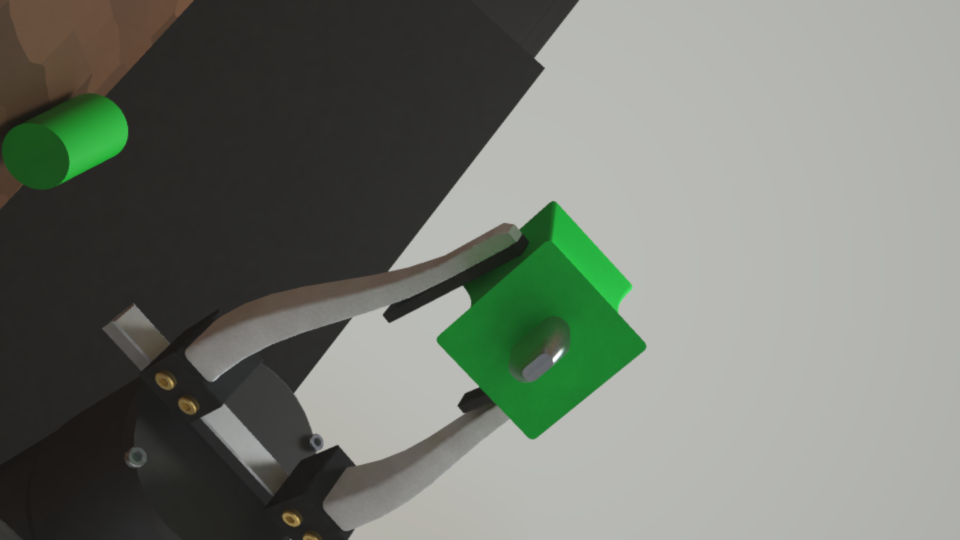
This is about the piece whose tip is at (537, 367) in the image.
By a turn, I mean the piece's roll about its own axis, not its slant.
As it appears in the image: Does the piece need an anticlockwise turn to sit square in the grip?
No

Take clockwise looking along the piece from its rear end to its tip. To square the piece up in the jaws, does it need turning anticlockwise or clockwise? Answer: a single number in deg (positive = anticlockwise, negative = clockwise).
6

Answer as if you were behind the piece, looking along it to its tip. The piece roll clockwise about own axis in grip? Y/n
Yes
